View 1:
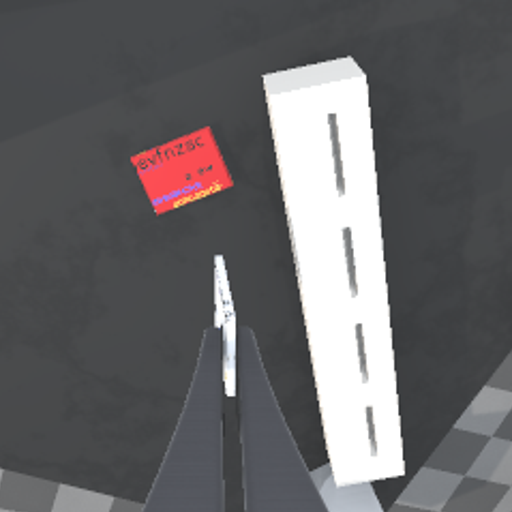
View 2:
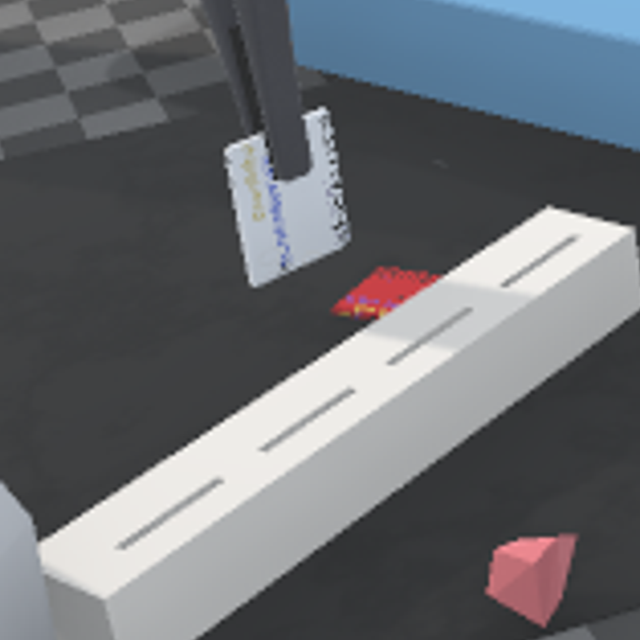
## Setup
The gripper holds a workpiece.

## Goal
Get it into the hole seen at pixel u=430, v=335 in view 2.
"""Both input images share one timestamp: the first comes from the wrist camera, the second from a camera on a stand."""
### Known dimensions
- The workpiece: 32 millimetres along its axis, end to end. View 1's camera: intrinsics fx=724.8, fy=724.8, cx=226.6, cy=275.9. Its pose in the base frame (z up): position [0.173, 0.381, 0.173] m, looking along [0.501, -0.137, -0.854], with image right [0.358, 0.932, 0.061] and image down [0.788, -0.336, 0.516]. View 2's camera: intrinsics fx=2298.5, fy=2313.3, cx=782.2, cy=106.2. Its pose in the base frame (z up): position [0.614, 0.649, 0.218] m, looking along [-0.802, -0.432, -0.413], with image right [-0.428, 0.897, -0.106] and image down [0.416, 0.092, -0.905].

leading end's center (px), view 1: (218,292)
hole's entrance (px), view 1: (350,263)
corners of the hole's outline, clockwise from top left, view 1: (341,228), (350,226), (358,296), (350,298)
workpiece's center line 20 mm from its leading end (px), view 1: (226,332)
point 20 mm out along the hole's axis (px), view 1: (365,300)
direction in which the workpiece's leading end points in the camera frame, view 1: [-0.11, -0.50, 0.86]
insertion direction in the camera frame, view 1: [-0.06, -0.52, 0.85]
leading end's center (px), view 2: (301,264)
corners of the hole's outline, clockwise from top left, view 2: (384,363), (466,307), (475,309), (392,365)
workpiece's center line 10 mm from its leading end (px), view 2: (293,222)
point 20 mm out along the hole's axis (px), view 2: (413,248)
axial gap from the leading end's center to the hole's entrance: 6 mm
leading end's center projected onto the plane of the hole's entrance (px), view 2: (306,289)
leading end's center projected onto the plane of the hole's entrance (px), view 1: (217,281)

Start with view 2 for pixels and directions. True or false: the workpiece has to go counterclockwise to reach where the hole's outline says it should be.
True.

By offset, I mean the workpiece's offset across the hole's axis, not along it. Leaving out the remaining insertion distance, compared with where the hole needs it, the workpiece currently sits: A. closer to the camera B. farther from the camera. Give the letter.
B

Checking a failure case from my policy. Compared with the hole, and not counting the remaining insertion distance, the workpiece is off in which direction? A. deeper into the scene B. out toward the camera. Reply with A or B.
A

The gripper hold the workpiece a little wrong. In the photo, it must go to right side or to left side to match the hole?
Right side

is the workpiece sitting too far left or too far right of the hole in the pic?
too far left

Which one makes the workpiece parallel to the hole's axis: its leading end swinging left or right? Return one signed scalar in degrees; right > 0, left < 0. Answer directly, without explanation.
+2

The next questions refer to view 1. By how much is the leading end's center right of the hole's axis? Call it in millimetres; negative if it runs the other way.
-39

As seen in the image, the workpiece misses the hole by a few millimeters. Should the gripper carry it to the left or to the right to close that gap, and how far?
To the right, 39 mm
